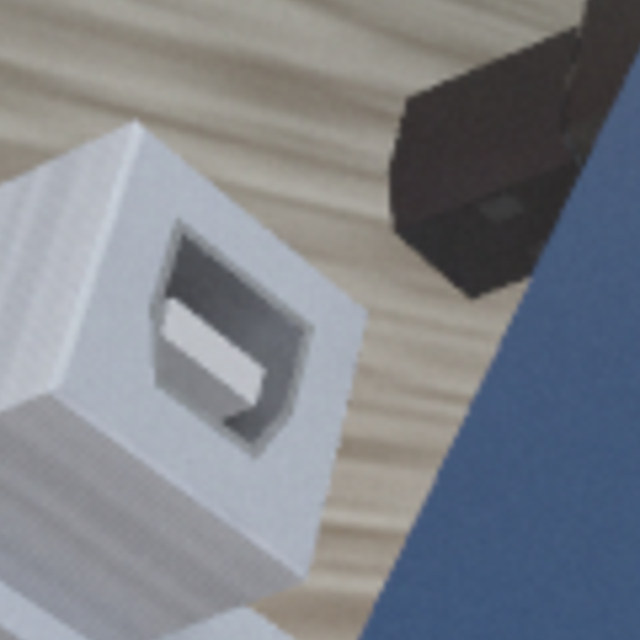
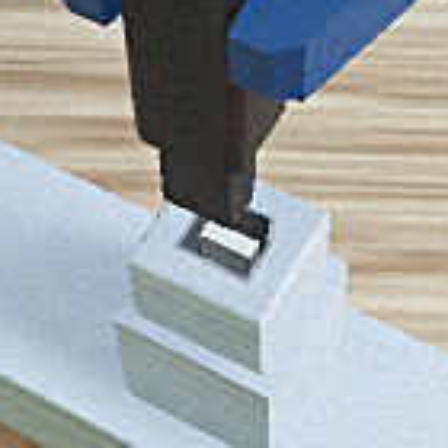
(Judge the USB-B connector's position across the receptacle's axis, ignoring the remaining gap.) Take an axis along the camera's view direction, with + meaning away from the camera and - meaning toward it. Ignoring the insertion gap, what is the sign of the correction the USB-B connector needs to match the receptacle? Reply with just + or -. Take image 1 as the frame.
-
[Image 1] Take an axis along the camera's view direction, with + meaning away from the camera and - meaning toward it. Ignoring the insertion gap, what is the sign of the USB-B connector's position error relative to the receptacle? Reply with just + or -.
+
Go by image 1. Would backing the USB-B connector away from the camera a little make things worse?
Yes
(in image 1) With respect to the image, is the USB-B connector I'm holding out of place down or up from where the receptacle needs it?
up
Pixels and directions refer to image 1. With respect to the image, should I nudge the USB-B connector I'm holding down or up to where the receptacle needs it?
down
